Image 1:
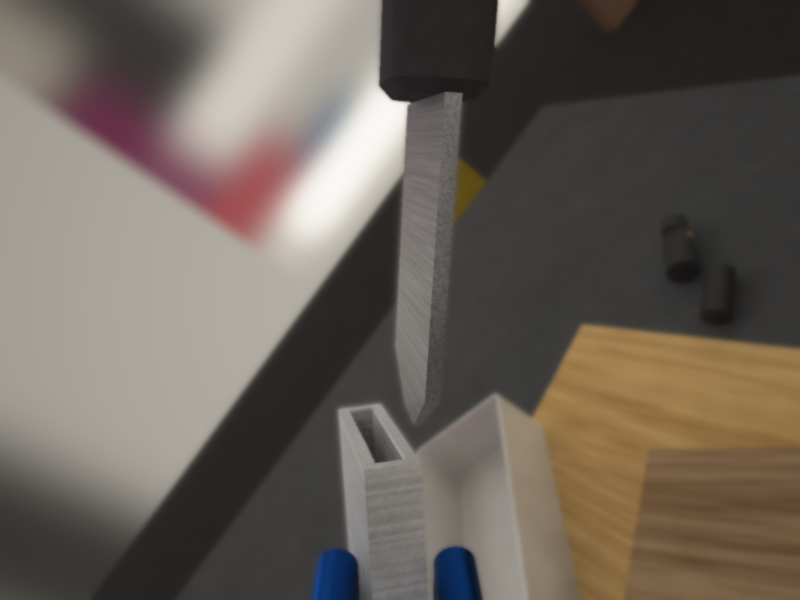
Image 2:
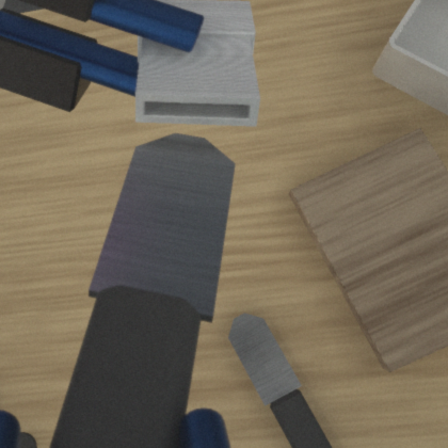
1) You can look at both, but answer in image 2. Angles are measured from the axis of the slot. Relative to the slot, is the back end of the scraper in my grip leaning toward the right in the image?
No

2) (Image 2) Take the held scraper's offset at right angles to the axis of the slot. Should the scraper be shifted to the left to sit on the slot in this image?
No

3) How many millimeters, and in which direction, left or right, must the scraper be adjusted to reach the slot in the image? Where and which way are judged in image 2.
1.8 mm, right

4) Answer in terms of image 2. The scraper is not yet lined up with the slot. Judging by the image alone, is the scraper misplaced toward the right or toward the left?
Toward the left

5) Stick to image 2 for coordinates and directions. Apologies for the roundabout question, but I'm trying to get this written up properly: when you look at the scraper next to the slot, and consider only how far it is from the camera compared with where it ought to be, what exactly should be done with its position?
Move it closer to the camera

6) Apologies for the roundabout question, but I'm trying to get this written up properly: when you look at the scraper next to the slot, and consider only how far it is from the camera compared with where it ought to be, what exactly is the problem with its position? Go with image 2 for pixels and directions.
It's too far from the camera

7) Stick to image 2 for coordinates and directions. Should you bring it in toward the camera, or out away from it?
In toward the camera

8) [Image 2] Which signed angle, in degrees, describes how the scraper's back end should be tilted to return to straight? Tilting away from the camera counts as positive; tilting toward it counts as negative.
-4°

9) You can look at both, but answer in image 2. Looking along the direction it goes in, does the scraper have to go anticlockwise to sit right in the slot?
Yes

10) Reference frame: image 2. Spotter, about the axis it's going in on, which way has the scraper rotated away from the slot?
Clockwise
